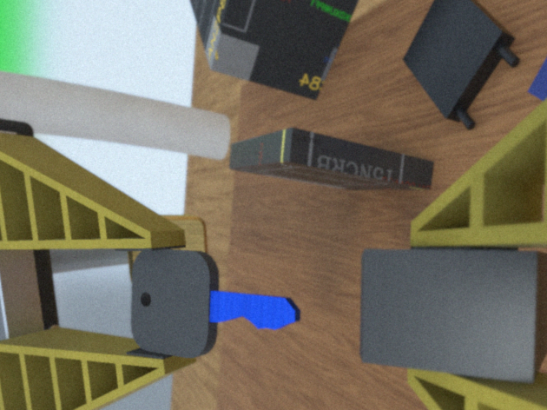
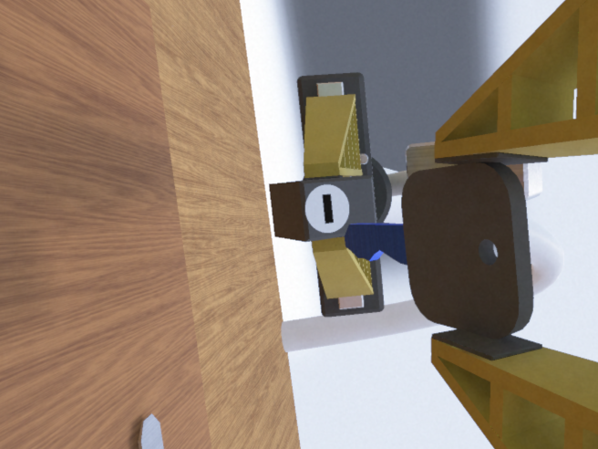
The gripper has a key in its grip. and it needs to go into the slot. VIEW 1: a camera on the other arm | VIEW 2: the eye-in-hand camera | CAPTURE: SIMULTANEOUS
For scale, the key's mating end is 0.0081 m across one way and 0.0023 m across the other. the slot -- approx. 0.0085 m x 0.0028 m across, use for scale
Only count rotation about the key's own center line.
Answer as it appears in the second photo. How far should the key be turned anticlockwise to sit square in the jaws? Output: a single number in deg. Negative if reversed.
-7

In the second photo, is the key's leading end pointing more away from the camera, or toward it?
away
